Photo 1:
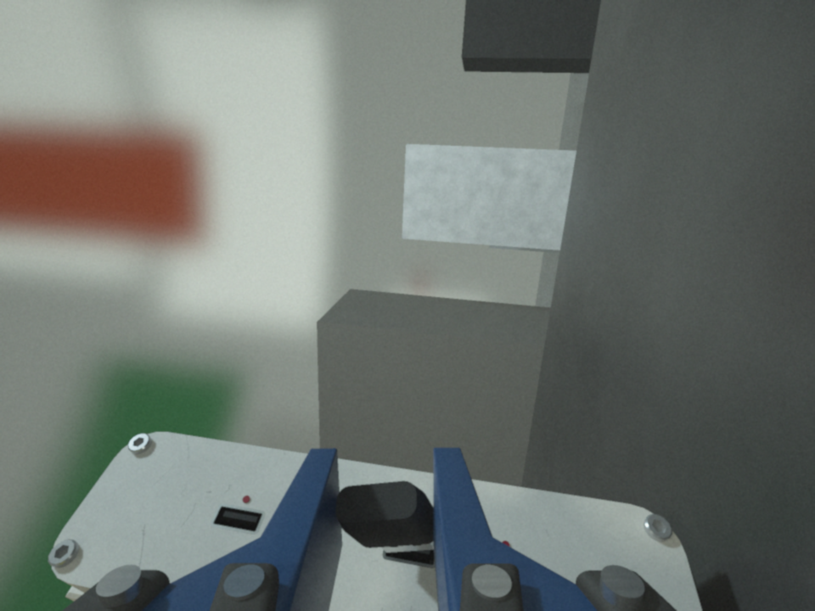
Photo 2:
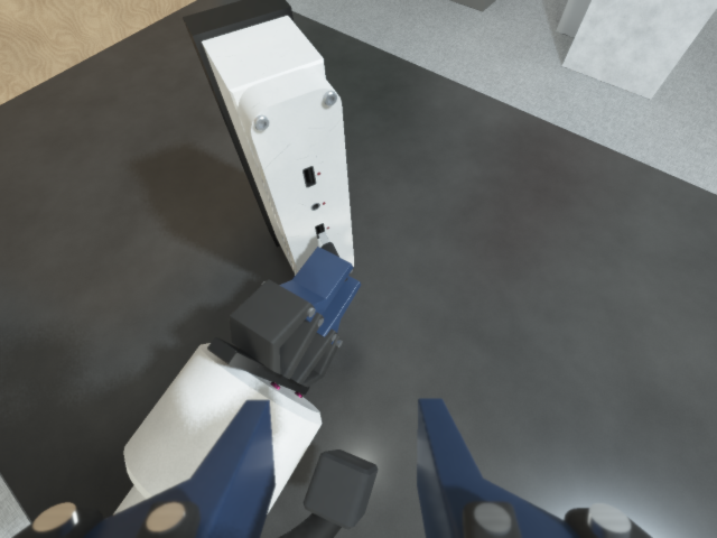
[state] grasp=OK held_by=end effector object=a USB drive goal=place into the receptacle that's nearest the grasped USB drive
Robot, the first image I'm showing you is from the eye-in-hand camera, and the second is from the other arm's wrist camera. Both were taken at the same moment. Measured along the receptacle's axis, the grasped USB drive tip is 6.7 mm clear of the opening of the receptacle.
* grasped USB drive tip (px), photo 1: [410, 540]
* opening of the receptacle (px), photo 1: [410, 550]
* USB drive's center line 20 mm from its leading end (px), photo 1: [389, 516]
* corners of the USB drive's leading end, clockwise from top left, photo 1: [386, 532], [434, 528], [435, 549], [386, 552]
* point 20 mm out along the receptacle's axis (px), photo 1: [409, 517]
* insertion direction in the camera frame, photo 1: [0.03, 0.75, 0.66]
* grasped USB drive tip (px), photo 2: [325, 238]
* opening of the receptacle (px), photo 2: [320, 231]
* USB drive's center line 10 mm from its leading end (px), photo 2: [329, 250]
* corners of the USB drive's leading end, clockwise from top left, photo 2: [318, 234], [325, 231], [331, 243], [324, 246]
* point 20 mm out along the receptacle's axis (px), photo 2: [334, 255]
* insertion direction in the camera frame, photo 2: [-0.46, -0.76, 0.45]
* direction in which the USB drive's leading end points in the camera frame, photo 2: [-0.32, -0.71, 0.63]
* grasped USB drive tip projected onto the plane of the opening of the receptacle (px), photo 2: [320, 231]
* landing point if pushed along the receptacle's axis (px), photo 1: [410, 550]
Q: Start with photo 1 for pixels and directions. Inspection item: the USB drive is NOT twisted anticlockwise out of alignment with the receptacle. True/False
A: False
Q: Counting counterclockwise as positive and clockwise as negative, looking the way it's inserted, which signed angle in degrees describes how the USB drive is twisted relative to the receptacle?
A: 10°
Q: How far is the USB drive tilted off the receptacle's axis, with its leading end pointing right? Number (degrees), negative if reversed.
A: 12
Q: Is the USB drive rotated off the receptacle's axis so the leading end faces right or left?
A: right
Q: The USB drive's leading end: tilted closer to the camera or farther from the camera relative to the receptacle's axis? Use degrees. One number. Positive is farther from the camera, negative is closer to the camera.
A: 6
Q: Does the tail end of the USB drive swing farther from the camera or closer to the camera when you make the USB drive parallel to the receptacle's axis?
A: farther
